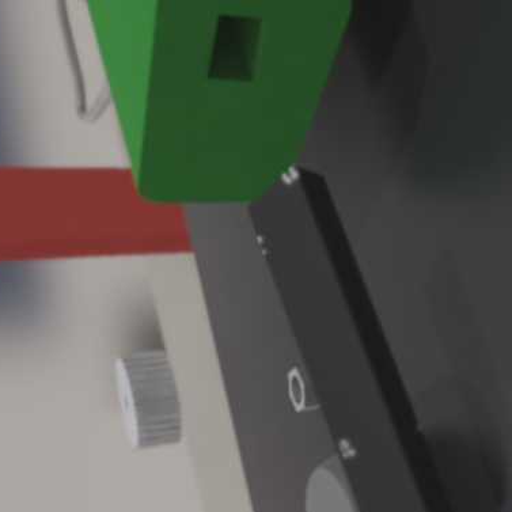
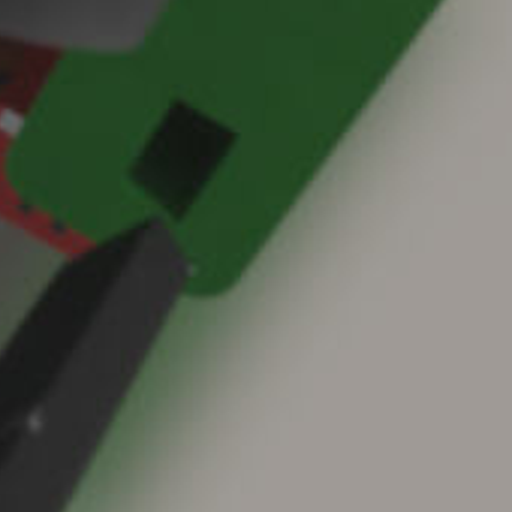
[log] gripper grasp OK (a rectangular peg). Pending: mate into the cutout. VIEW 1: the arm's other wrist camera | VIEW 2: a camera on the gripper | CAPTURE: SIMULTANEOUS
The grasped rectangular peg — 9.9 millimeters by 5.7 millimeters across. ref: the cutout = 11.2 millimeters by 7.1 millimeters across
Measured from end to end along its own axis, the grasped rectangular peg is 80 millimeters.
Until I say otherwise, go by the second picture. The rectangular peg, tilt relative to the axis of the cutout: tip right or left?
right
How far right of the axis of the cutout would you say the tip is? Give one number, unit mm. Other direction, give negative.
-0.5
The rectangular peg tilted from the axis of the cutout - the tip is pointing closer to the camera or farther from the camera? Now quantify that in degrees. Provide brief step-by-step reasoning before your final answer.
Tip at (127, 265)
30 mm back along its center line: (27, 427)
If it were straight, that would be at (45, 455)
The difference has a component of 18.2 px closer to the camera
At about 11.23 px/mm, that's 18.2 / 11.23 = 1.6 mm
Its back end leans asin(1.6 / 30) = 3° that way, so its tip points farther from the camera
Answer: farther, 3°
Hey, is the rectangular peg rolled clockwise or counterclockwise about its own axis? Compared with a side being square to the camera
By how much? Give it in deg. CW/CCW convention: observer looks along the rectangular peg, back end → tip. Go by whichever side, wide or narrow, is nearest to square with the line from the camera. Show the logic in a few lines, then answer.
Across its tip, its midline runs from (110, 237) to (144, 292)
Square to the camera, that would run from (99, 247) to (156, 282)
So it's rolled about 30° clockwise
Answer: clockwise, 30°
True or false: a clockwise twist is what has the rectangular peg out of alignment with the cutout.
True
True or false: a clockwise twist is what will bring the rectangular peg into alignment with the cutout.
False
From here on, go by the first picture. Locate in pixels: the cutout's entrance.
(237, 49)
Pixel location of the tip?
(284, 191)
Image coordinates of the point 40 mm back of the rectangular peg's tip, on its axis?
(386, 459)
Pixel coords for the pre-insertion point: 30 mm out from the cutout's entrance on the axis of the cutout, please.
(295, 232)
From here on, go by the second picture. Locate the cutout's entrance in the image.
(177, 161)
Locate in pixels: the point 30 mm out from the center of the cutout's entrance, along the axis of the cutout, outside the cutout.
(115, 309)
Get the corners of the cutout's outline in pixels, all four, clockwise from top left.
(176, 97), (239, 135), (179, 223), (118, 187)
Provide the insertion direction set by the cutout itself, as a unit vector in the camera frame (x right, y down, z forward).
[0.31, -0.52, 0.79]
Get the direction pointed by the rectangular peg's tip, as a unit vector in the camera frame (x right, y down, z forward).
[0.36, -0.46, 0.82]
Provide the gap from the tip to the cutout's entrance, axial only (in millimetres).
23.3 mm
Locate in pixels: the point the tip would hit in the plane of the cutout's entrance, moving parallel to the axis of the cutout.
(175, 155)
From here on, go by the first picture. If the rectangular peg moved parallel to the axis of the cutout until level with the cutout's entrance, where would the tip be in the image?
(240, 52)
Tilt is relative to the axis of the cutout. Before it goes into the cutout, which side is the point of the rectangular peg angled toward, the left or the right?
It's angled toward the left.
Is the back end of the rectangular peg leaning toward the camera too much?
No
